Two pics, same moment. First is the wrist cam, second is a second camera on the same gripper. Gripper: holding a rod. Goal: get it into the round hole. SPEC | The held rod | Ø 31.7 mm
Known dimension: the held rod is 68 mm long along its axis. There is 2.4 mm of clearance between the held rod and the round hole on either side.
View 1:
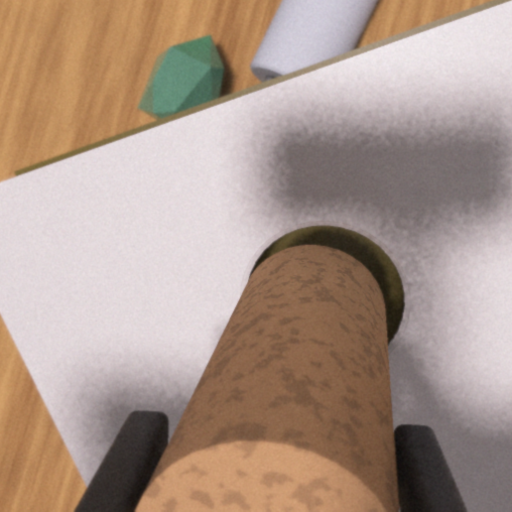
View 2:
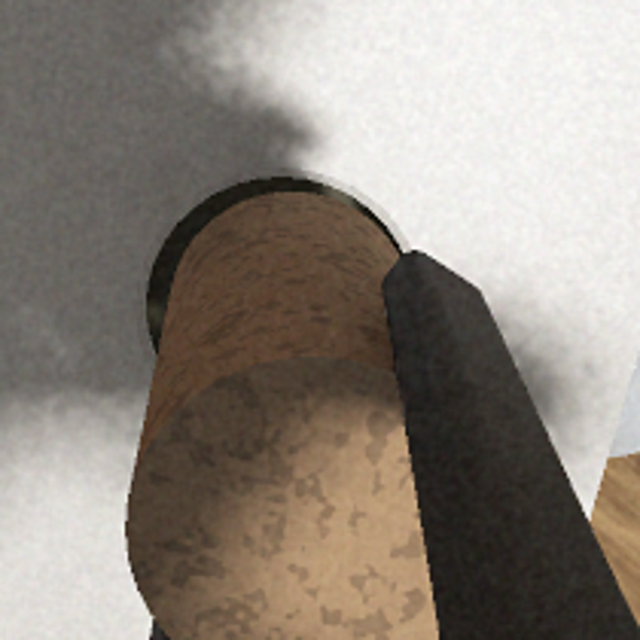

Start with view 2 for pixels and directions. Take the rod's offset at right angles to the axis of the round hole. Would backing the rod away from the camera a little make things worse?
No
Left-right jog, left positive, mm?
1.3 mm
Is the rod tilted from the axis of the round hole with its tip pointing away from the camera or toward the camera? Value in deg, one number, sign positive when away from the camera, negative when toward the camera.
0
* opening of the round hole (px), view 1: (324, 303)
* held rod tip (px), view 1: (312, 313)
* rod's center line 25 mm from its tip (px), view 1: (301, 371)
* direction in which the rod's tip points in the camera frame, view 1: [0.09, -0.28, 0.96]
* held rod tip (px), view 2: (290, 311)
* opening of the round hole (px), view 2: (280, 311)
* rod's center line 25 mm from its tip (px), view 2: (296, 372)
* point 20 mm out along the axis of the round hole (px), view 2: (284, 358)
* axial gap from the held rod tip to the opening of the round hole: 6.2 mm
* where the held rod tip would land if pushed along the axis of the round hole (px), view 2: (289, 298)
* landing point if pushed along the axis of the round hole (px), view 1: (314, 302)
